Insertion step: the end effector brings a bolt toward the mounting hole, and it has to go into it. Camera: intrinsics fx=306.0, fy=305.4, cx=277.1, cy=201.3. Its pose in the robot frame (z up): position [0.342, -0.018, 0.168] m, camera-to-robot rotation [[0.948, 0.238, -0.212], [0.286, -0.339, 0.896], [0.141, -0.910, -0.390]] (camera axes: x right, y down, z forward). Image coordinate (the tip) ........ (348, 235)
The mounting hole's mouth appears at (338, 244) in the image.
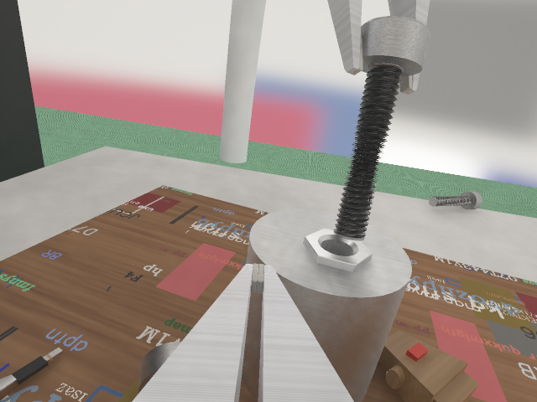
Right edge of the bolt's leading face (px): (363, 239)
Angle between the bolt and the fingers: 20°
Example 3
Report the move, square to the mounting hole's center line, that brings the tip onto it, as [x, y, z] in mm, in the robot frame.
[-3.9, 4.1, 0.0]
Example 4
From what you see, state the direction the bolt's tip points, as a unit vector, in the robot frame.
[0.03, -0.22, -0.97]
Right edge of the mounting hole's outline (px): (354, 249)
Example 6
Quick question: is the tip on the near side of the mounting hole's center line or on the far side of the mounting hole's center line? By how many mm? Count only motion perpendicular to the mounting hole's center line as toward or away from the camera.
Near side, 4.0 mm
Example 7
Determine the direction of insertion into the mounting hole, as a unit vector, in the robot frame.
[0.00, 0.00, -1.00]
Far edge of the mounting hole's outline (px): (340, 237)
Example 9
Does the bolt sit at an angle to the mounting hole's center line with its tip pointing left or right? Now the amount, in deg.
Right, 2°
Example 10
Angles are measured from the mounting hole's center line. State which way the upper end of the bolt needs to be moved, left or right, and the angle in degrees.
Right, 2 degrees
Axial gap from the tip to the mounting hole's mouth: 8.5 mm
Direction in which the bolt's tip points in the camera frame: [-0.17, 0.97, 0.17]
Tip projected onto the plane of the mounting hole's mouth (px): (344, 250)
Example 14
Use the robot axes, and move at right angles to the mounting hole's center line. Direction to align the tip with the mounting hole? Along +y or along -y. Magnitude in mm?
+y, 4.1 mm
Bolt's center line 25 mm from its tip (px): (359, 186)
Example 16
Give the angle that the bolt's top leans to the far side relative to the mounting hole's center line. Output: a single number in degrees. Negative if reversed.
13
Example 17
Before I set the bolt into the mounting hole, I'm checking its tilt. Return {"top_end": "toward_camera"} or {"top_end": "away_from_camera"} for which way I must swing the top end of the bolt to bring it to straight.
{"top_end": "toward_camera"}
